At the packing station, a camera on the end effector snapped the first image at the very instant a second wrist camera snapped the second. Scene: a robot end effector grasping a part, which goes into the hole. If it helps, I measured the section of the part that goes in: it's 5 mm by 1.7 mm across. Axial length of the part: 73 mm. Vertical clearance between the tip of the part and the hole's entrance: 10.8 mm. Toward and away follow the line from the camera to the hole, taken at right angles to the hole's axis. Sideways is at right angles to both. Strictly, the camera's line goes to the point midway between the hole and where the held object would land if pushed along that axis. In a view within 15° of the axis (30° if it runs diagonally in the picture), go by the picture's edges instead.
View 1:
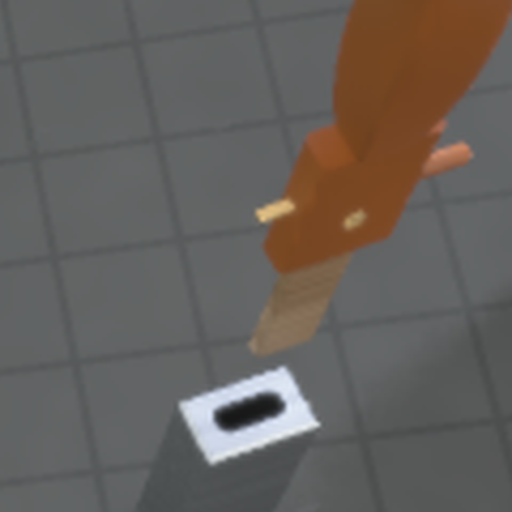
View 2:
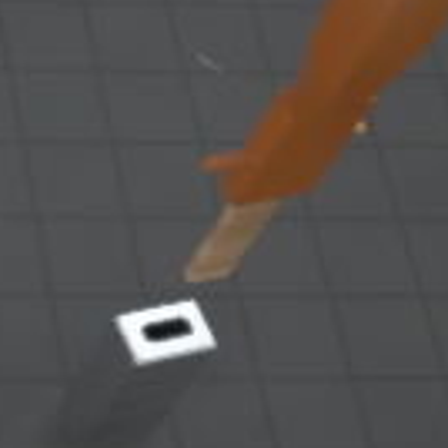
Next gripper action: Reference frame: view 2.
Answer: It's lined up and straight, so guide it straight in.
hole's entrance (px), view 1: (249, 411)
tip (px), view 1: (280, 340)
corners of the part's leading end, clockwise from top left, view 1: (246, 343), (306, 322), (315, 338), (255, 359)
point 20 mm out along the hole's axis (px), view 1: (310, 278)
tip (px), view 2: (206, 273)
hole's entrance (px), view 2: (167, 329)
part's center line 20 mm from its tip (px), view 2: (294, 143)
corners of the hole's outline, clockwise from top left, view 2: (140, 326), (185, 316), (193, 332), (148, 343)
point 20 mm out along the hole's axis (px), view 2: (244, 215)
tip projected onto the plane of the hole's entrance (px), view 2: (166, 331)
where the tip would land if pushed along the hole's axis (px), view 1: (249, 409)

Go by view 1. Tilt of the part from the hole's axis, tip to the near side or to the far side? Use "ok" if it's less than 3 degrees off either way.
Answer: ok
